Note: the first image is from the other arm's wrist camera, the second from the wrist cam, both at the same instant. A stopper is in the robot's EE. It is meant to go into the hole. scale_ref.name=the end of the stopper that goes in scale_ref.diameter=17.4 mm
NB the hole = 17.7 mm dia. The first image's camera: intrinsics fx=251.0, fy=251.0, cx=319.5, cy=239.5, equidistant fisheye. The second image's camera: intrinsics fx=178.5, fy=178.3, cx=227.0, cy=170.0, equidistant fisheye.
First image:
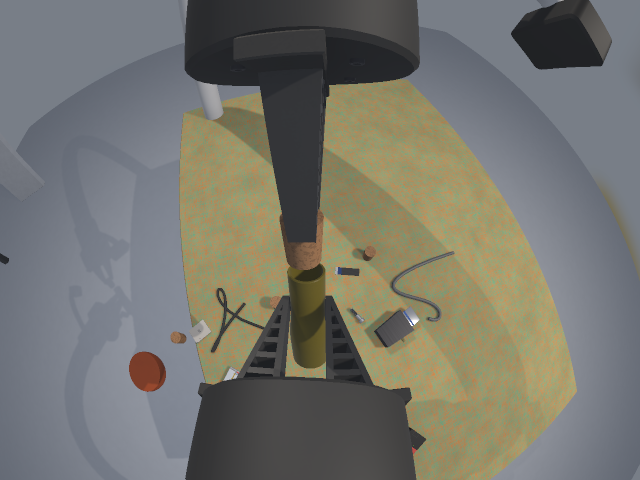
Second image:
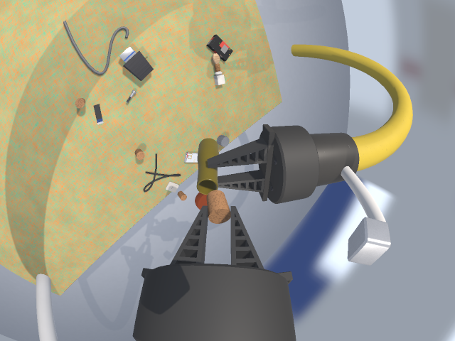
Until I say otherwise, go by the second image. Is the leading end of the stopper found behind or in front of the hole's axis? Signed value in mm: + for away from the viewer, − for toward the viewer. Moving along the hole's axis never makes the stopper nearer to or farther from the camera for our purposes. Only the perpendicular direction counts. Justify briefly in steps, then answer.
The second image: leading end at (215, 197), hole at (207, 187)
The first image: leading end at (303, 257), hole at (306, 270)
Let g be the gap along the axis, d the offset away from the second image's camera, and s the offset to the right in the second image
s ≈ 7.5 mm
In the second image it looks 8.4 mm out along the axis: 0.66 g + 0.75 d - 0.03 s = 8.4
In the first image it looks -0.9 mm across the axis (right is positive): -0.98 d - 0.17 s = -0.9
Solving: g = 13.5 mm, d = -0.4 mm
Answer: -0.4
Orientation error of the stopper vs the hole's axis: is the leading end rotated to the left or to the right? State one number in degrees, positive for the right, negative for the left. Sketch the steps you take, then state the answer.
Leading end at (215, 197)
20 mm back along its center line: (219, 214)
If it were straight, that would be at (216, 214)
The difference has a component of 3.2 px to the right
At about 1.25 px/mm, that's 3.2 / 1.25 = 2.6 mm
Its rear end leans asin(2.6 / 20) = 7° that way, so its leading end points to the left
Answer: -7
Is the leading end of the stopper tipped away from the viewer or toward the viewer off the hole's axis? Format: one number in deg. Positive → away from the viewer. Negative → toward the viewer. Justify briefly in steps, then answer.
If it were straight, the stopper would be seen about 45° from end-on
It's seen about 45° from end-on
Its rear end leans 45 - 45 = 0°
Answer: 0
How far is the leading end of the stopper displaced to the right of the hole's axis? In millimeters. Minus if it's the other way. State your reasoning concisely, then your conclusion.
Leading end at (215, 197), hole at (207, 187)
Gap along the axis ≈ 13.4 mm
Pushed straight in, it lands at (215, 187)
Its miss has a component of 8.0 px to the right
Scale that way ≈ 1.06 px/mm
Offset = 8.0 / 1.06 = 7.5 mm
Answer: 7.5
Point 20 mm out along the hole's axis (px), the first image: (304, 237)
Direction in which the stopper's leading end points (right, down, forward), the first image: [0.00, 0.78, 0.62]
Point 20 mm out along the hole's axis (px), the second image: (207, 202)
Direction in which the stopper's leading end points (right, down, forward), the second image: [-0.20, -0.57, 0.79]
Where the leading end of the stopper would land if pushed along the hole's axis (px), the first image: (305, 279)
